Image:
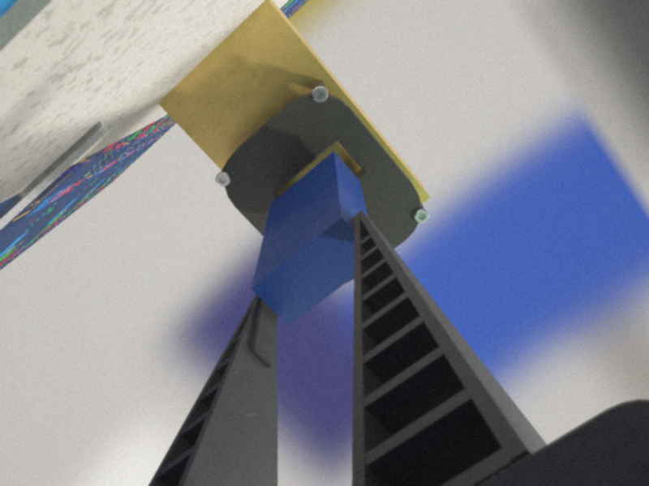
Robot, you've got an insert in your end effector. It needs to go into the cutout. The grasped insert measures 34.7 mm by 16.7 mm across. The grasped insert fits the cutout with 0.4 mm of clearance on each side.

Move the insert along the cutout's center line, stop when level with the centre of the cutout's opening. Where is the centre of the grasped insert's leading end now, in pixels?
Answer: (315, 184)

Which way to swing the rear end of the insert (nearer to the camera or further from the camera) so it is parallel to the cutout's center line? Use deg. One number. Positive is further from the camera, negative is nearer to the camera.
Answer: 0

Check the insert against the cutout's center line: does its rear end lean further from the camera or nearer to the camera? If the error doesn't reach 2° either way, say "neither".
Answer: neither

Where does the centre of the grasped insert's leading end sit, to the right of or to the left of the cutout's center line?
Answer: left

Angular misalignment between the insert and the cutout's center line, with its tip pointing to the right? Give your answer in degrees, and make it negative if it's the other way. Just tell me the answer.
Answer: 0

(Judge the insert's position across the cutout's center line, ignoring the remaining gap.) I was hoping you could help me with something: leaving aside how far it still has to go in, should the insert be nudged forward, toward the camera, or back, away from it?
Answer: forward

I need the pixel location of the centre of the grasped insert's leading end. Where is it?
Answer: (315, 192)

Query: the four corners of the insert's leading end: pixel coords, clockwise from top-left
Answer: (271, 203), (333, 150), (359, 180), (297, 231)

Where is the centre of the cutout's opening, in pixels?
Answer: (319, 182)

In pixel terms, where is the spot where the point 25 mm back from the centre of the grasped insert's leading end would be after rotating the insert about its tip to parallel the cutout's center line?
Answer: (314, 211)

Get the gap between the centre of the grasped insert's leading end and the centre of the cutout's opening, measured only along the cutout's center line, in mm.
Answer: 11.4 mm
